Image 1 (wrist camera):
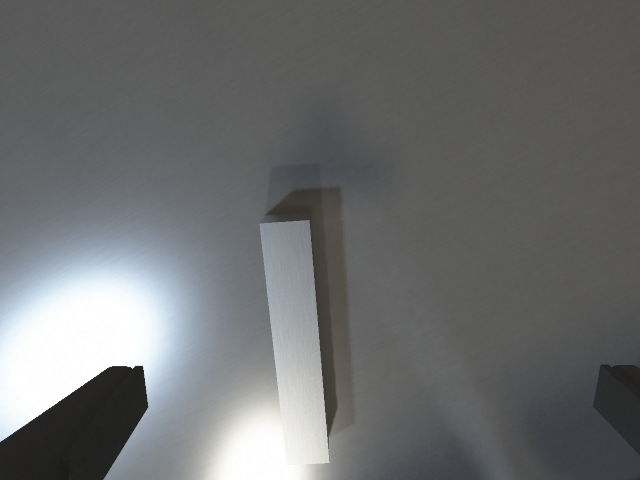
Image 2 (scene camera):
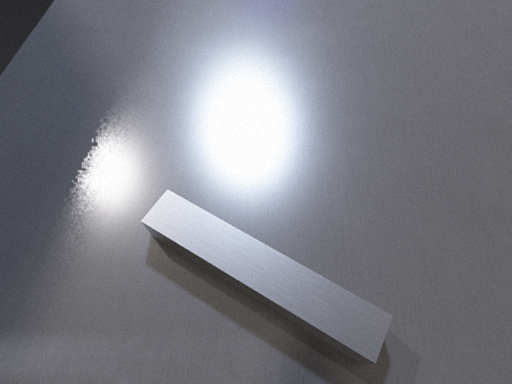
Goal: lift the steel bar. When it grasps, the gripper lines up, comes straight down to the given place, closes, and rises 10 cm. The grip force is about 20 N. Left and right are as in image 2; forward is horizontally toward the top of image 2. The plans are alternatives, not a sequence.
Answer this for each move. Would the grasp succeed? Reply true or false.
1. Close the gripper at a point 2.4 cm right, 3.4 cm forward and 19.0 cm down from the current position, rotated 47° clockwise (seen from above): false
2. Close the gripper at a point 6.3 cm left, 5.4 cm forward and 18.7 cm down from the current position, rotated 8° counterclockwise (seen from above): true
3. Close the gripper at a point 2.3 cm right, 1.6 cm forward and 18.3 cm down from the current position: false
